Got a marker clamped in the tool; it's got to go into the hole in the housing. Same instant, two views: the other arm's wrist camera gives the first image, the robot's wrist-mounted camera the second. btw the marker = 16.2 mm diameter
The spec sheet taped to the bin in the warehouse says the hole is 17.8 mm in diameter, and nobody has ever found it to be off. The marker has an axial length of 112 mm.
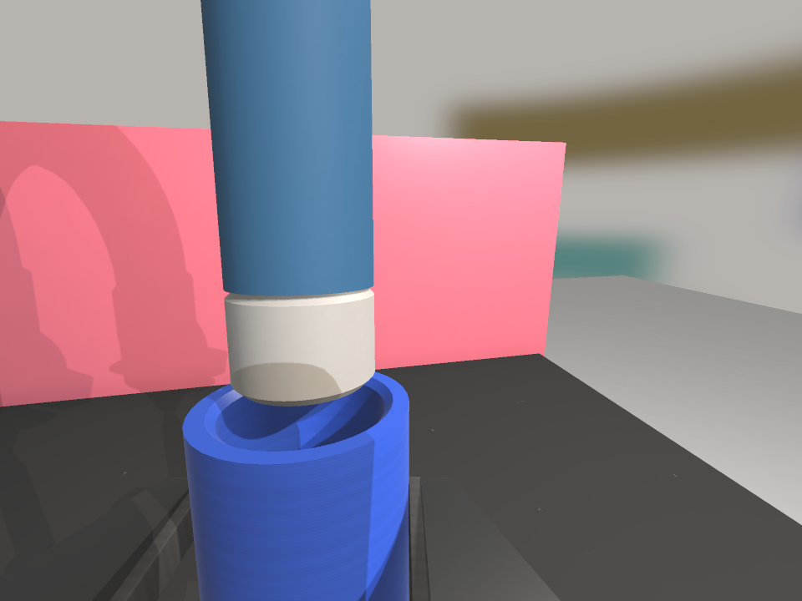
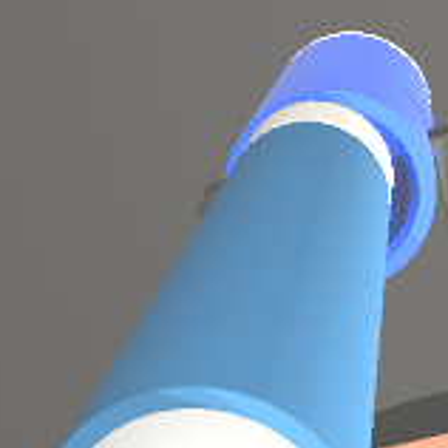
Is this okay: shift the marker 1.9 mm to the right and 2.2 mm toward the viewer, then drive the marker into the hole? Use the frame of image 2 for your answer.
No. That move goes the wrong way. Shift the marker 1.9 mm to the right and 2.2 mm away from the viewer. Then push it straight in.

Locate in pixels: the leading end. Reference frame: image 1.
(306, 379)

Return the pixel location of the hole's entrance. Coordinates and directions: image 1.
(304, 400)

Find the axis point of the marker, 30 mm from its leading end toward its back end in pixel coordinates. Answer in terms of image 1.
(295, 108)

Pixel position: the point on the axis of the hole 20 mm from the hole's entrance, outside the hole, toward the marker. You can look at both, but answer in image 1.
(296, 216)

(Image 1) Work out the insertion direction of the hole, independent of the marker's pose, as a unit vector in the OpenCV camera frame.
[0.00, 0.99, 0.16]

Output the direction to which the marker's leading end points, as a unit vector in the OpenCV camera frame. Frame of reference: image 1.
[0.00, 0.99, 0.16]

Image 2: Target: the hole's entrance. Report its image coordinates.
(330, 193)

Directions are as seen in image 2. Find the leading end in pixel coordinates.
(318, 173)

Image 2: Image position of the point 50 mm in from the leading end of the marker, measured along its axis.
(259, 353)

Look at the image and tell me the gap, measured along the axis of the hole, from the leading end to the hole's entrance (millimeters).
1.3 mm

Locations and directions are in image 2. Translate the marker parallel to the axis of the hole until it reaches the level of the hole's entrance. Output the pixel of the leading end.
(319, 170)

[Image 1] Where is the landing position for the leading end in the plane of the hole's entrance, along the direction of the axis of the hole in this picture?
(307, 390)

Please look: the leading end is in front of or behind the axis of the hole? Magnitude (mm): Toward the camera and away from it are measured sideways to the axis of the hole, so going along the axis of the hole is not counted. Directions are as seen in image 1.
behind, 2.9 mm

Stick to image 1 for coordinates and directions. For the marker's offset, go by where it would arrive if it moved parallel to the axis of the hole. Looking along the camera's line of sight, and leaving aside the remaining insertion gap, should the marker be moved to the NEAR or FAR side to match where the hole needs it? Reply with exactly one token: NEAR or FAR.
NEAR
